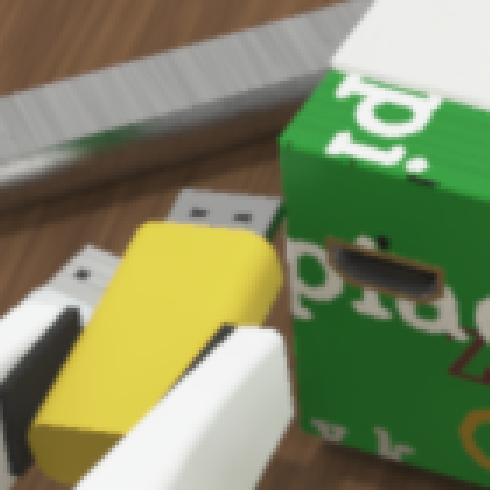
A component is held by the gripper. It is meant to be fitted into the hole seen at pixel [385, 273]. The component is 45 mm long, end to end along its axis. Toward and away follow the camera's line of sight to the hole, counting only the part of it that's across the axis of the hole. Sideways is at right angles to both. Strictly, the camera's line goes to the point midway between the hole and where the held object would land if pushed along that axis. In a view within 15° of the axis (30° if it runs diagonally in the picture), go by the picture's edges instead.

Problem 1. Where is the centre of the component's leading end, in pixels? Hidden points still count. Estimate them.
(236,205)
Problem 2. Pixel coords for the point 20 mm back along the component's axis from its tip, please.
(179,314)
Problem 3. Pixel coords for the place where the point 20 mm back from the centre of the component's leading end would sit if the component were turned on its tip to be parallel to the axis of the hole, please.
(164,301)
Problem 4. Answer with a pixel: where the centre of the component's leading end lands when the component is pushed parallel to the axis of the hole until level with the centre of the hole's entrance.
(244,194)
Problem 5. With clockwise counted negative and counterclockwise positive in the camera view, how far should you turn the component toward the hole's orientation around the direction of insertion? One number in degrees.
-8°
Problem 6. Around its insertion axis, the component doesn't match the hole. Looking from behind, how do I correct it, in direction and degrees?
Clockwise by 8°
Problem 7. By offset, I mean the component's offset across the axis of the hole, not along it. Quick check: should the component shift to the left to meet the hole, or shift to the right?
It should shift to the right.
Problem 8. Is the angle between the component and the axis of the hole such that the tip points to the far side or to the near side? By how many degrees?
Near side, 2°
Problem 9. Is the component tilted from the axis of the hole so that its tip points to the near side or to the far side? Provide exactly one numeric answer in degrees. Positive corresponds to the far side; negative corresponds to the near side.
-2
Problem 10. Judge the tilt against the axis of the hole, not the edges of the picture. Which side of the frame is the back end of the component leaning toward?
Right
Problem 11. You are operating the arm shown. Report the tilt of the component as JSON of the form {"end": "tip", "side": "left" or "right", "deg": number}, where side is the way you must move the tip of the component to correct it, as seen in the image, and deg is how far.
{"end": "tip", "side": "right", "deg": 7}
